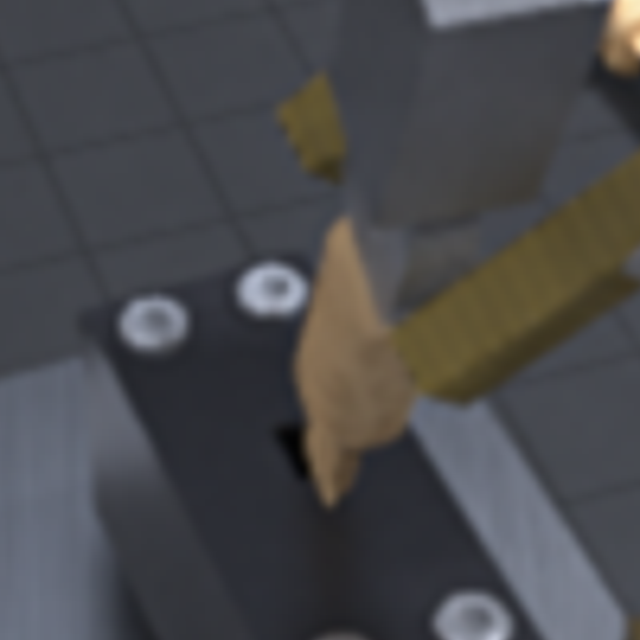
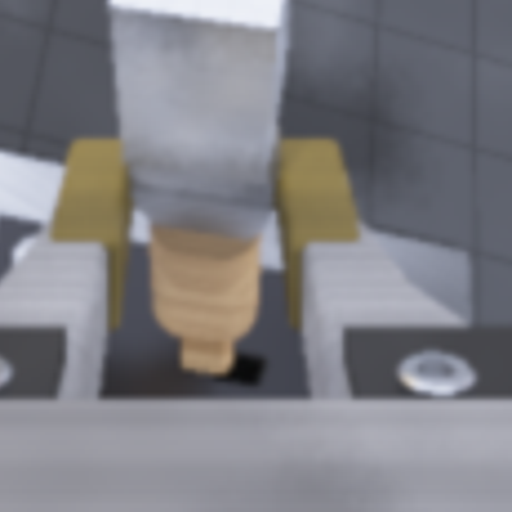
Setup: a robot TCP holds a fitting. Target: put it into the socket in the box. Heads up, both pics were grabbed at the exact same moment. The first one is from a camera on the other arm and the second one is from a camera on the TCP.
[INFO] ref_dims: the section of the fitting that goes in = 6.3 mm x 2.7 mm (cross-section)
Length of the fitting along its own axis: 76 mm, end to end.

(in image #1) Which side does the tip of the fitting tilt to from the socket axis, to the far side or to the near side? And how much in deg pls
far side, 18°
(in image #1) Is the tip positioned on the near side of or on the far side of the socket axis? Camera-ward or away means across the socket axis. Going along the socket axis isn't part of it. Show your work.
Image #1: tip at (328, 468), socket at (304, 447)
Image #2: tip at (205, 360), socket at (237, 366)
Let g be the gap along the axis, d the offset away from image #1's camera, and s the offset to the right in image #1
s ≈ 2.2 mm
In image #1 it looks -1.8 mm out along the axis: 0.69 g + 0.73 d - 0.01 s = -1.8
In image #2 it looks -2.9 mm across the axis (down is positive): 0.95 d + 0.3 s = -2.9
Solving: g = 1.4 mm, d = -3.7 mm
Answer: near side
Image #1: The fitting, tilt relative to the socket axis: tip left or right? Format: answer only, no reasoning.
left
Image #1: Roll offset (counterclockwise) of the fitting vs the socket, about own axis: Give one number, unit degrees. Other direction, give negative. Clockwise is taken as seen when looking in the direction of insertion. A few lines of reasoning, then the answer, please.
Across its tip, its midline runs from (314, 471) to (342, 465)
Matched to the socket, that would run from (314, 472) to (342, 463)
So it's rolled about 6° clockwise
Answer: -6
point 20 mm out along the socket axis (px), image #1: (310, 281)
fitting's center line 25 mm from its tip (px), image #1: (369, 336)
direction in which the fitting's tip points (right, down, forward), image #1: [-0.10, 0.32, 0.94]
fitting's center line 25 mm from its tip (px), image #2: (205, 262)
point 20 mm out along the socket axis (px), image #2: (301, 307)
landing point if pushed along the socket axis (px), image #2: (201, 364)
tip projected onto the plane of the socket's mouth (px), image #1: (327, 479)
